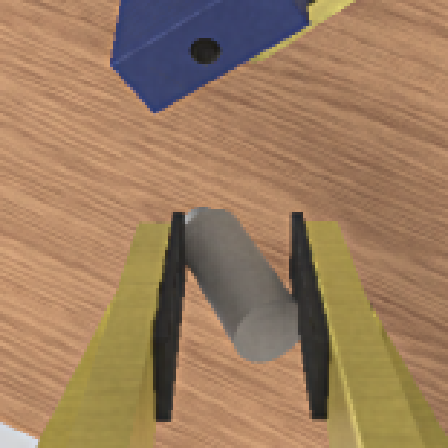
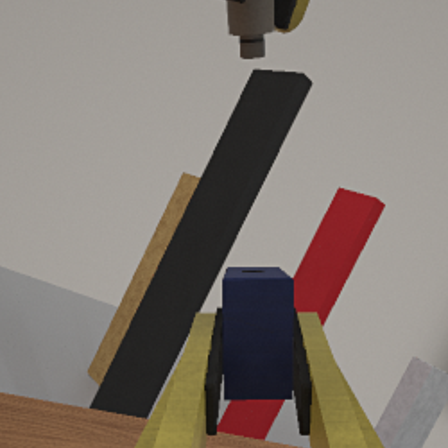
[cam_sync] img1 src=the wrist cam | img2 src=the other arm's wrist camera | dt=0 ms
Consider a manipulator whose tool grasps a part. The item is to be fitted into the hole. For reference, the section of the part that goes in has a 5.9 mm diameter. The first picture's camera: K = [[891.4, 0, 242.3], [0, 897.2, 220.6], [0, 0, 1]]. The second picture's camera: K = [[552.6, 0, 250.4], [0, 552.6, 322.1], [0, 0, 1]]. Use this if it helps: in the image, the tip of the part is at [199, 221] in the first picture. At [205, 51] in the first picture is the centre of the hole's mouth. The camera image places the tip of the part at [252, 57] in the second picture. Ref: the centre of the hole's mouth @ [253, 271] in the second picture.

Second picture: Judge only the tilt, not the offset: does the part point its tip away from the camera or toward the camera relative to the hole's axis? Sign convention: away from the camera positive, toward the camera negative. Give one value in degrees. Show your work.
If it were straight, the part would be seen about 107° from end-on
It's seen about 84° from end-on
Its back end leans 107 - 84 = 23° toward the camera, so its tip points away from the camera
Answer: 23

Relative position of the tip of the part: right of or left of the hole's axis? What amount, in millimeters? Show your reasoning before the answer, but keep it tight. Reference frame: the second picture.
Tip at [252, 57], hole at [253, 271]
Gap along the axis ≈ 50.5 mm
Pushed straight in, it lands at [253, 271]
Its miss has a component of 0.8 px right
Scale that way ≈ 3.99 px/mm
Offset = 0.8 / 3.99 = 0.2 mm
Answer: 0.2 mm right
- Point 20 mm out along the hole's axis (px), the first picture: [203, 109]
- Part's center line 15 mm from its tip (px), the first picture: [232, 272]
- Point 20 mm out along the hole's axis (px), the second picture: [252, 189]
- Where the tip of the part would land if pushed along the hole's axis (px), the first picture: [204, 50]
